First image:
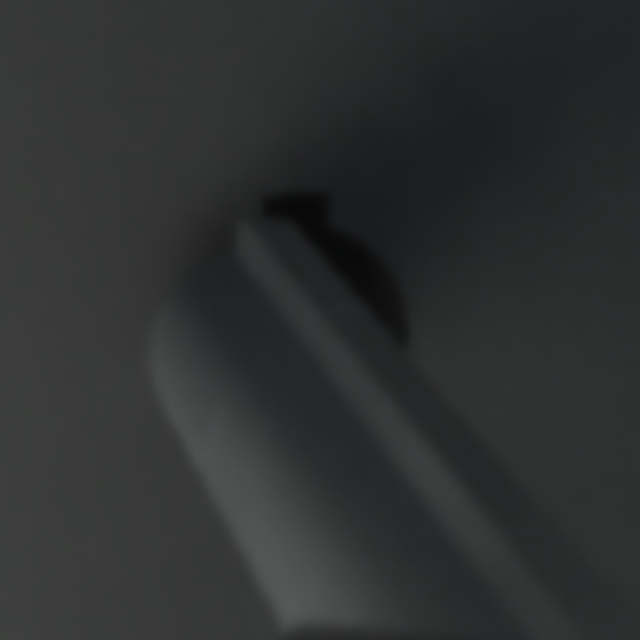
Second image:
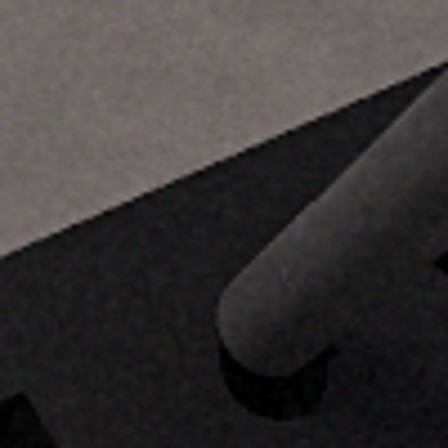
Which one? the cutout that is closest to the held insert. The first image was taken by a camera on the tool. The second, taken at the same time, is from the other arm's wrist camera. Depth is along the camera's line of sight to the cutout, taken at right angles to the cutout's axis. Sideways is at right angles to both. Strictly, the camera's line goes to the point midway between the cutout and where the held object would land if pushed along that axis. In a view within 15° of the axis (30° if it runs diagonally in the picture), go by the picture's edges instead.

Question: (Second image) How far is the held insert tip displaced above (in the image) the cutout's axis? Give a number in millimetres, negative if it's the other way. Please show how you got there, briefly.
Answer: Tip at (267, 324), cutout at (274, 366)
Gap along the axis ≈ 3.3 mm
Pushed straight in, it lands at (257, 337)
Its miss has a component of 26.6 px toward the top of the picture
Scale that way ≈ 9.18 px/mm
Offset = 26.6 / 9.18 = 2.9 mm
Final answer: 2.9
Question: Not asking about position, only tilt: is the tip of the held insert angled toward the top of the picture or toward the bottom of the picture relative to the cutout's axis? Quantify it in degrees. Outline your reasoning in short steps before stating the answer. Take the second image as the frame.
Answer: Tip at (267, 324)
30 mm back along its center line: (392, 213)
If it were straight, that would be at (376, 182)
The difference has a component of 26.3 px toward the bottom of the picture
At about 10.65 px/mm, that's 26.3 / 10.65 = 2.5 mm
Its back end leans asin(2.5 / 30) = 5° that way, so its tip points toward the top of the picture
Final answer: 5° up
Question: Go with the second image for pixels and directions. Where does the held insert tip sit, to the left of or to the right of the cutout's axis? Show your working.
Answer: Tip at (267, 324), cutout at (274, 366)
Gap along the axis ≈ 3.3 mm
Pushed straight in, it lands at (257, 337)
Its miss has a component of 17.2 px left
Scale that way ≈ 9.46 px/mm
Offset = 17.2 / 9.46 = 1.8 mm
Final answer: Left
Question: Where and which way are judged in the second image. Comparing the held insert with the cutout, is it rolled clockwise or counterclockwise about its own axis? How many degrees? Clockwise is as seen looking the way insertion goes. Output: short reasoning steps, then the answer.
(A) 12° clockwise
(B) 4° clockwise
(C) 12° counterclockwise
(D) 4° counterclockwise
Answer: Across its tip, its midline runs from (250, 273) to (284, 374)
Matched to the cutout, that would run from (241, 276) to (293, 371)
So it's rolled about 12° clockwise
Final answer: A
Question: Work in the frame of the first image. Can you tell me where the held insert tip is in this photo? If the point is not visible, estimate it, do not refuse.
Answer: (247, 349)
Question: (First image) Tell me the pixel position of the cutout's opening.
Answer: (303, 330)
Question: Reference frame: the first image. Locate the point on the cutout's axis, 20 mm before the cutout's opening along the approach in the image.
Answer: (356, 454)
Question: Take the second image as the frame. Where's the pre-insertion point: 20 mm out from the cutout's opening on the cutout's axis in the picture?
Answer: (342, 283)
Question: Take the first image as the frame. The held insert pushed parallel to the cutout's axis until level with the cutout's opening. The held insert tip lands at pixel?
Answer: (241, 331)
